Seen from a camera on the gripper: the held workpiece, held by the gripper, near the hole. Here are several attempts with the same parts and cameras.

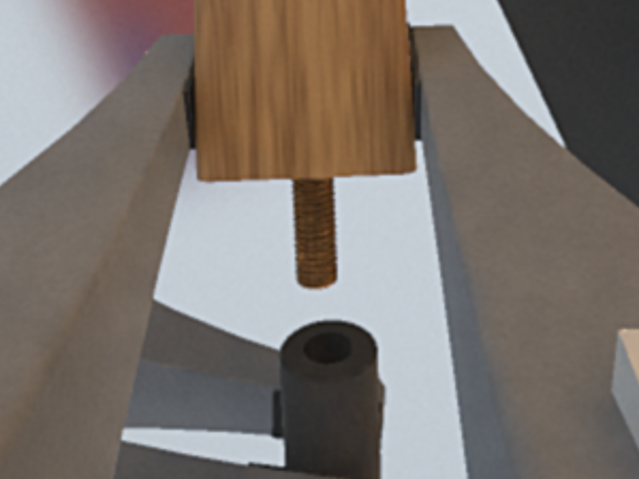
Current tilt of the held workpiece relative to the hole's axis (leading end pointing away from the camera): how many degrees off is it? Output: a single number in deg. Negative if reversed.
-3
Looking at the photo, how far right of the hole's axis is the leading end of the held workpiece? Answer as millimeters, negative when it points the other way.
-1.2
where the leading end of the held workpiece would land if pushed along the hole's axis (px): (319, 338)

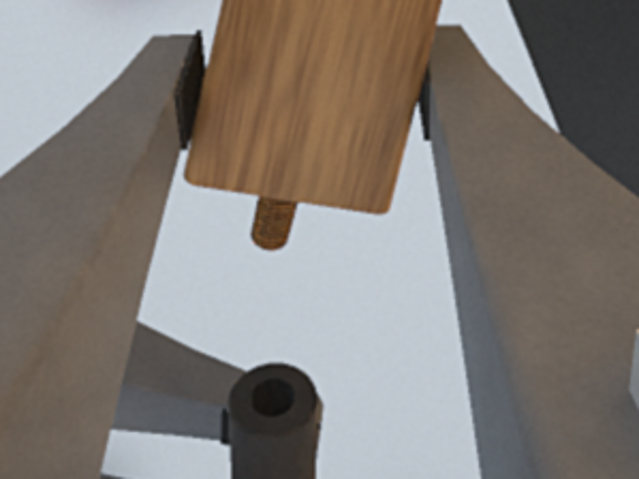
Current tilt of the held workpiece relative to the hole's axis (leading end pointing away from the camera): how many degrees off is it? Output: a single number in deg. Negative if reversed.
5
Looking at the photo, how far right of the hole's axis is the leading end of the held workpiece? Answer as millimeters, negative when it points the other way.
-0.2
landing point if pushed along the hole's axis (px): (271, 356)

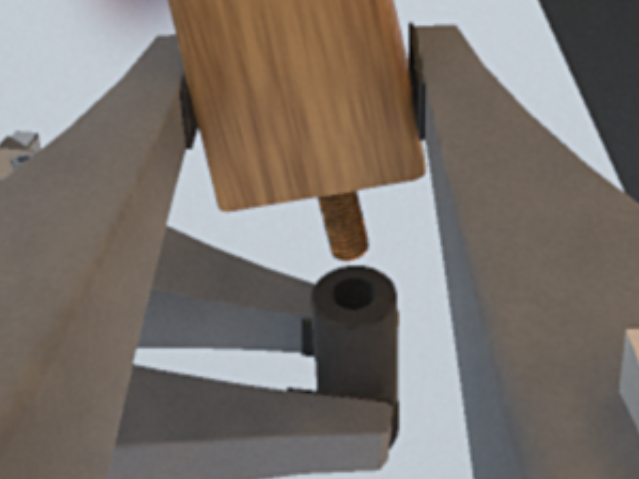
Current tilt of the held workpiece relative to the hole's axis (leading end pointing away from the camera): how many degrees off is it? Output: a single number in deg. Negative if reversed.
0
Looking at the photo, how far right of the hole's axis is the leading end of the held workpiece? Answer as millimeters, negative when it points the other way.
-0.2
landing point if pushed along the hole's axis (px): (353, 311)

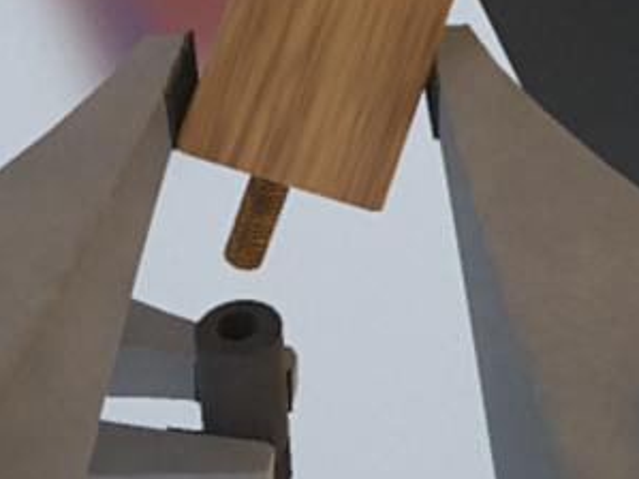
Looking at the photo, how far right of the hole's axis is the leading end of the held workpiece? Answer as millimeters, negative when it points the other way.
1.4
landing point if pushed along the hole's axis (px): (249, 355)

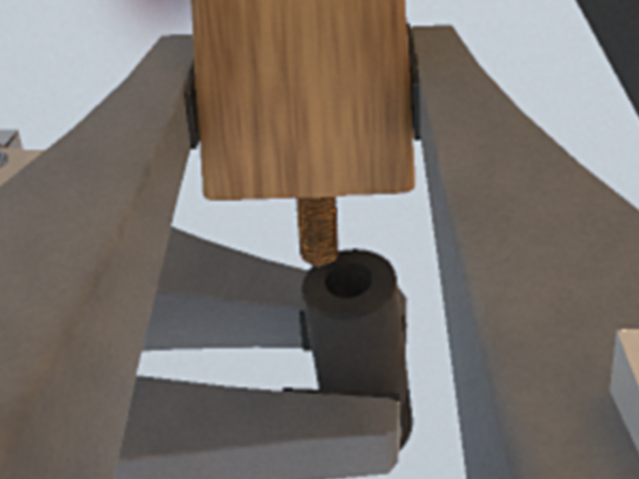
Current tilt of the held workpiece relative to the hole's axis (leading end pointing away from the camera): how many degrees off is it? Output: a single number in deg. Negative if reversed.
0
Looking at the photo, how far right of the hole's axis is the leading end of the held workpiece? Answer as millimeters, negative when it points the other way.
-3.6
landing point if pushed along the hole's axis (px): (320, 257)

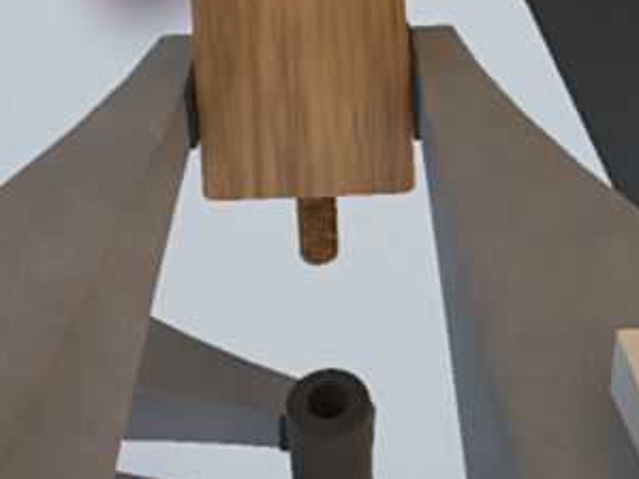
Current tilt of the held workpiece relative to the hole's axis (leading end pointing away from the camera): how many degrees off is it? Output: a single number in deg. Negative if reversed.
0
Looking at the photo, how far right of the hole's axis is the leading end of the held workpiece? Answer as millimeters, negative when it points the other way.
0.0
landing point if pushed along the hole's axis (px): (328, 400)

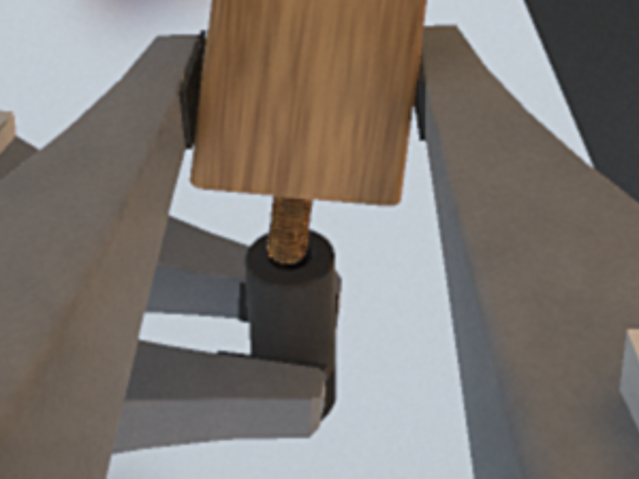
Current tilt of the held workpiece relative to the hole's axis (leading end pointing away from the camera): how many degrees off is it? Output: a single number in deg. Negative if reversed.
2
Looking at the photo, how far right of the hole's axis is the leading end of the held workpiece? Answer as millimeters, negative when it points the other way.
-0.5
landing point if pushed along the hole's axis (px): (287, 264)

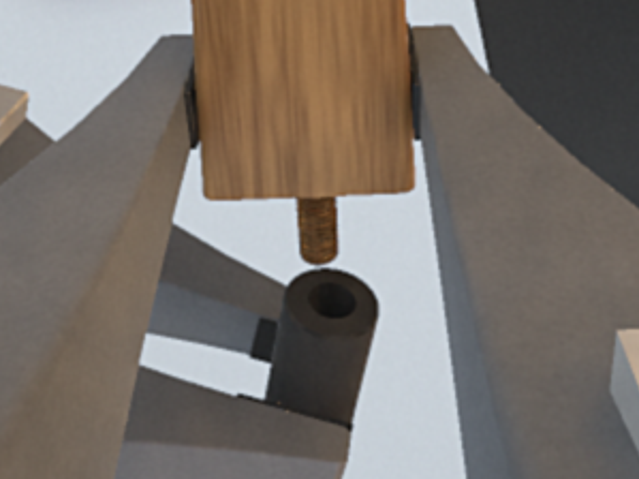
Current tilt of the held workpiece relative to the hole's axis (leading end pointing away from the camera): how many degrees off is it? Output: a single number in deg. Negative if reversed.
2
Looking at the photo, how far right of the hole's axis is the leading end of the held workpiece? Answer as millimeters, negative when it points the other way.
-3.2
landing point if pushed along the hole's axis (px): (317, 261)
